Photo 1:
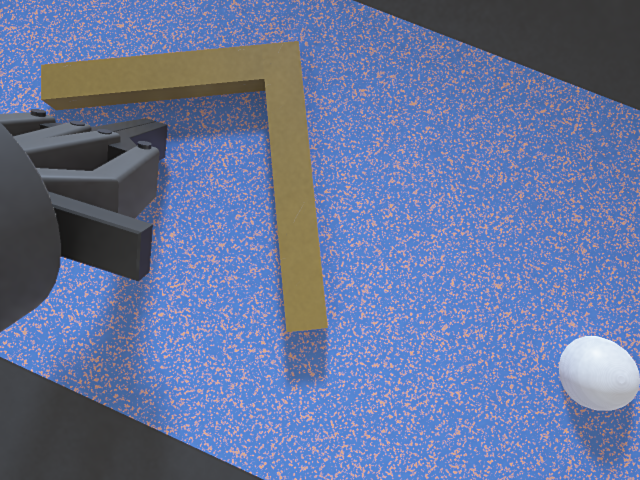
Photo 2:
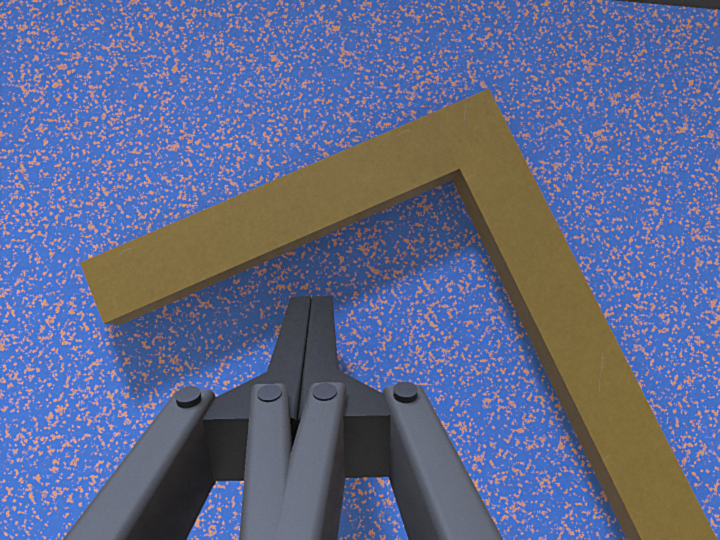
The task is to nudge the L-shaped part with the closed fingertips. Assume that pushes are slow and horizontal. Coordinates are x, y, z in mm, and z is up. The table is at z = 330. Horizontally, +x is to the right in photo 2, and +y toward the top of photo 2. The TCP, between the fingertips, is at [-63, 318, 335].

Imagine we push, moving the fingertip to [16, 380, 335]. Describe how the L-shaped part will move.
It slides, and turns clockwise by about 20° (seen from above).
